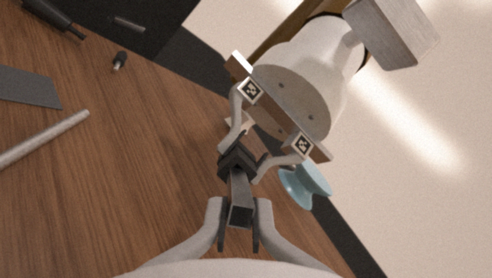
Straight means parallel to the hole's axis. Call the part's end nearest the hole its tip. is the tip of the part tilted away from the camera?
yes

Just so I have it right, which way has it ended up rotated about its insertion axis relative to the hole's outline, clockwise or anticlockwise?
Anticlockwise

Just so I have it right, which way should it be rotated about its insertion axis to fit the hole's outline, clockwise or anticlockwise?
Clockwise

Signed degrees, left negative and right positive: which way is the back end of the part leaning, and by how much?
+2°

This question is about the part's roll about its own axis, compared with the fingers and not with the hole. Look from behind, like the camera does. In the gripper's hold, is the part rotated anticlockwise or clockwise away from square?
It's rotated clockwise by 10 degrees.

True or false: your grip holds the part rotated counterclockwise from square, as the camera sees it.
False

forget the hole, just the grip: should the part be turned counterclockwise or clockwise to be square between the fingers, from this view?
counterclockwise
